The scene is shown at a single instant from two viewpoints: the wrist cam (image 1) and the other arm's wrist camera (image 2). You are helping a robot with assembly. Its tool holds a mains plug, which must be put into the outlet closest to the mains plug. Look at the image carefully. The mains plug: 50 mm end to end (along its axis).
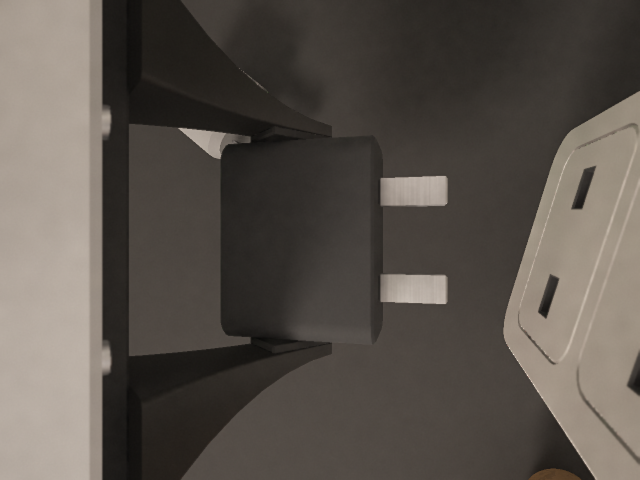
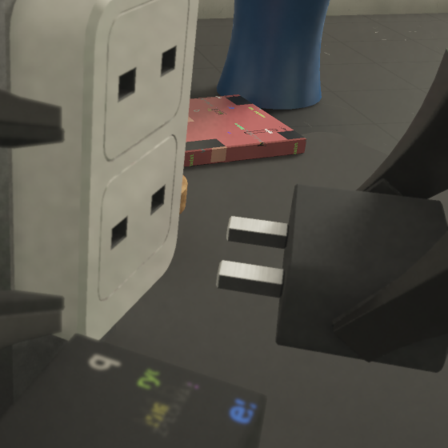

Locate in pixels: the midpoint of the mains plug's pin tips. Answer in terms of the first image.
x=447, y=239
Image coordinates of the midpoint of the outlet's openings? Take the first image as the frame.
x=565, y=243
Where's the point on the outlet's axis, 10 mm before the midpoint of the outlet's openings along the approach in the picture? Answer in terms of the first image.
x=512, y=230
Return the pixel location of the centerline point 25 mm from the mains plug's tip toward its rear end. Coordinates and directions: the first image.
x=338, y=239
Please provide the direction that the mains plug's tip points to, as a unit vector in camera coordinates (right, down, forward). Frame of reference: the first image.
[0.97, 0.00, -0.24]
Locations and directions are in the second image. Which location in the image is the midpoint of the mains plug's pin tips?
x=223, y=249
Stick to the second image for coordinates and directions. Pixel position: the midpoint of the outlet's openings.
x=139, y=215
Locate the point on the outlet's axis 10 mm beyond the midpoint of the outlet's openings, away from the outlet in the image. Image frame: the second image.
x=175, y=225
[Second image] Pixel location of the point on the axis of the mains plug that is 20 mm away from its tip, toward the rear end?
x=305, y=262
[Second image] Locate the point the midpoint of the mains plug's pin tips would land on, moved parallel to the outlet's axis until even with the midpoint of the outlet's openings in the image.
x=147, y=228
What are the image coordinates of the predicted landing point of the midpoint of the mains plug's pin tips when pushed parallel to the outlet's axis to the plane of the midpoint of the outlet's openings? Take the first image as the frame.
x=547, y=266
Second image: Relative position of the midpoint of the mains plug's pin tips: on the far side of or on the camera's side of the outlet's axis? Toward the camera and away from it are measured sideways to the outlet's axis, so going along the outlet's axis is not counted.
Far side
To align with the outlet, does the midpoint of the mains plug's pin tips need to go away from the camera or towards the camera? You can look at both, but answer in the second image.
Towards
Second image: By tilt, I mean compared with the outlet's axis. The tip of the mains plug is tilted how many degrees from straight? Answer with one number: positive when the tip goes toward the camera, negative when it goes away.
+13°
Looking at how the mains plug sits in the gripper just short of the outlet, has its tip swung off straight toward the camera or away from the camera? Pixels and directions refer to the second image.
Its tip has swung 13° toward the camera.
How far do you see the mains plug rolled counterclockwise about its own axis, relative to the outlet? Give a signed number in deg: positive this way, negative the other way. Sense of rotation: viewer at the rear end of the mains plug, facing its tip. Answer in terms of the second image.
3
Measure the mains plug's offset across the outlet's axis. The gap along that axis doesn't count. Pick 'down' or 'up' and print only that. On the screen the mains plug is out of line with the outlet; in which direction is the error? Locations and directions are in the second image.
down
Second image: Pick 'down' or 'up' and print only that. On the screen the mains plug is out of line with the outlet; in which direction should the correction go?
up
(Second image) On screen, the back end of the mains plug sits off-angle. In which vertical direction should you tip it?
Down
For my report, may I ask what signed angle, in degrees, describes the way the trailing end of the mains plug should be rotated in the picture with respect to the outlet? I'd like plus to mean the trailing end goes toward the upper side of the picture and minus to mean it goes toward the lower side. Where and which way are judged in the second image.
-8°
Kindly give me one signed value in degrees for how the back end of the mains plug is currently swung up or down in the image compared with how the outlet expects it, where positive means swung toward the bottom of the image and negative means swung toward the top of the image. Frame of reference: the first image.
+15°
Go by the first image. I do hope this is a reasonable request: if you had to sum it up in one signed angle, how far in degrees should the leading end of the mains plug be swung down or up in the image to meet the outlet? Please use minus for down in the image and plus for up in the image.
-15°
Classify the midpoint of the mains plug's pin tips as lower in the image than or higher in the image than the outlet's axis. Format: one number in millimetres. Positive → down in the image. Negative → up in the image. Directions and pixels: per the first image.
5.5
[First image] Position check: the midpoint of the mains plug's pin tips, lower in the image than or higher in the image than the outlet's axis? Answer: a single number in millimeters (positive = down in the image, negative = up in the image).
5.5
